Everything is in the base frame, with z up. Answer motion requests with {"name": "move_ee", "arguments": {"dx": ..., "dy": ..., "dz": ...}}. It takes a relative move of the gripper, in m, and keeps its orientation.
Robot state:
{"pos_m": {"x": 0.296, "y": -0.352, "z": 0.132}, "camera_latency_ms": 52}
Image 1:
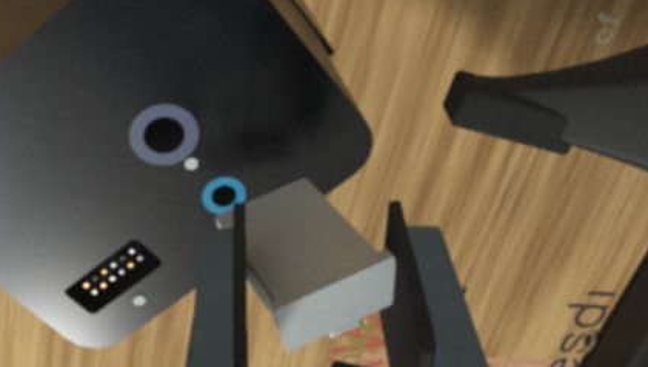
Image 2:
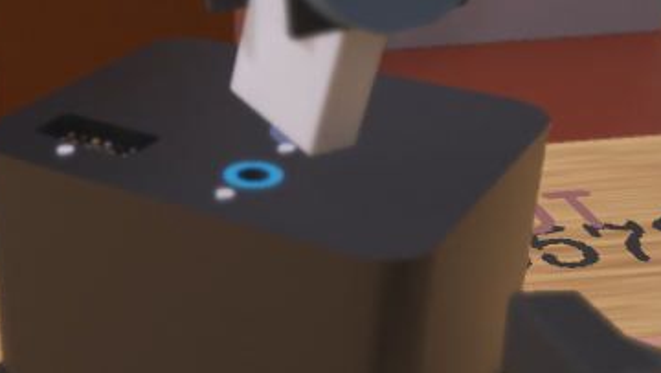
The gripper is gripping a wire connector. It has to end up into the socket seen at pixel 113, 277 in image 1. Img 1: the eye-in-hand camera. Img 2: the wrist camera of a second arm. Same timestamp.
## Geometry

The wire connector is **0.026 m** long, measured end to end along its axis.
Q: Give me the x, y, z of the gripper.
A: {"x": 0.296, "y": -0.352, "z": 0.132}
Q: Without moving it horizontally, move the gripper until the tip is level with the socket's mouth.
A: {"name": "move_ee", "arguments": {"dx": 0.000, "dy": 0.000, "dz": -0.009}}
